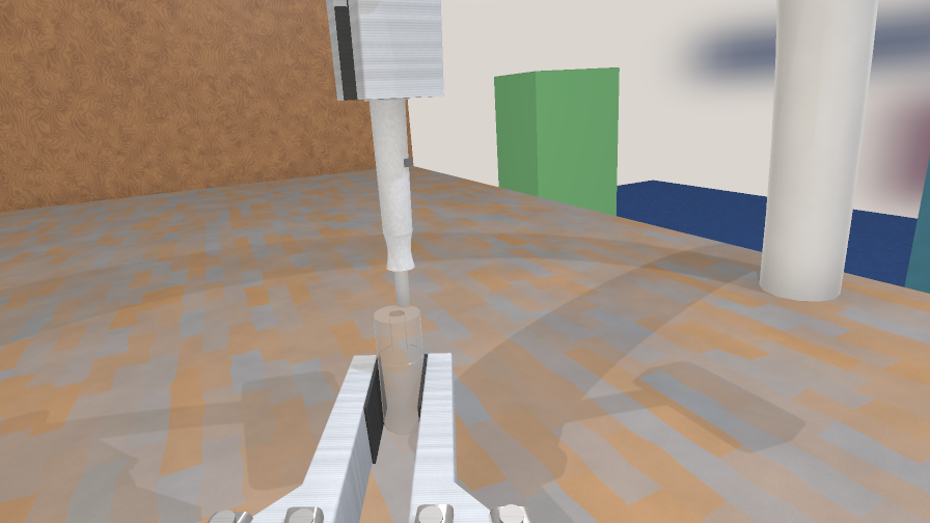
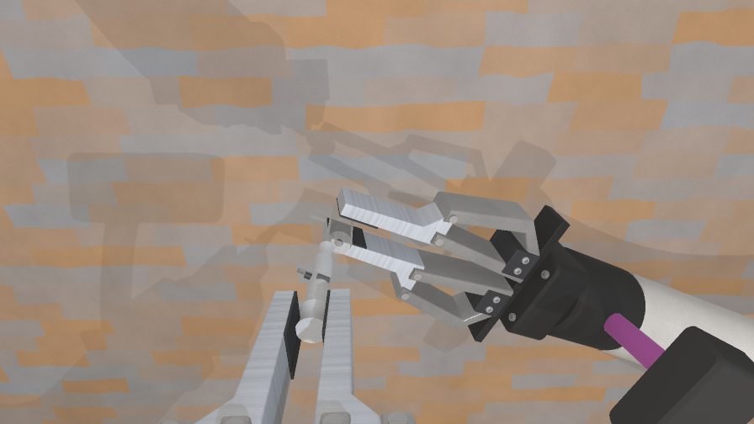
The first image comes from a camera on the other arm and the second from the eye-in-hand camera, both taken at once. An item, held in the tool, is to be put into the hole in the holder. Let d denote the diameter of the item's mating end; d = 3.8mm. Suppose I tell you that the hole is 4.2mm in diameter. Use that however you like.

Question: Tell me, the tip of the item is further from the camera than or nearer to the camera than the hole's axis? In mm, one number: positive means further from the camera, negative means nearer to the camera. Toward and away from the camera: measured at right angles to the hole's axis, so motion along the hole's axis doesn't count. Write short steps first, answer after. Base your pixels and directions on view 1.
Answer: View 1: tip at x=403, y=304, hole at x=396, y=313
View 2: tip at x=327, y=236, hole at x=338, y=242
Let g be the gap along the axis, d the offset away from view 1's camera, and s the offset to the right in view 1
s ≈ 2.0 mm
In view 1 it looks 2.4 mm out along the axis: 0.92 g + 0.39 d = 2.4
In view 2 it looks -5.6 mm across the axis (right is positive): -0.99 d + 0.15 s = -5.6
Solving: g = 0.1 mm, d = 6.0 mm
Final answer: 6.0

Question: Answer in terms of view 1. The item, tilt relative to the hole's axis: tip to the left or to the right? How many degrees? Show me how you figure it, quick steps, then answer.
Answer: Tip at x=403, y=304
50 mm back along its center line: x=388, y=120
If it were straight, that would be at x=389, y=120
The difference has a component of 0.2 px to the left
At about 3.99 px/mm, that's 0.2 / 3.99 = 0.1 mm
Its back end leans asin(0.1 / 50) = 0° that way
Final answer: 0 degrees
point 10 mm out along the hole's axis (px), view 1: x=393, y=278
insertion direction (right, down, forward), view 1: [0.04, 0.95, 0.30]
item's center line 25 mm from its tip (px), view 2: x=322, y=265
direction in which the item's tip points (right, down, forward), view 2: [-0.02, -0.44, 0.90]
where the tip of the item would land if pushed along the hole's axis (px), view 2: x=327, y=236
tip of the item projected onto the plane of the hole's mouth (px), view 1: x=403, y=304

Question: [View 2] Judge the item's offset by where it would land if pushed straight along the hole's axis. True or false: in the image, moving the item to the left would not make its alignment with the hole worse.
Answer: False
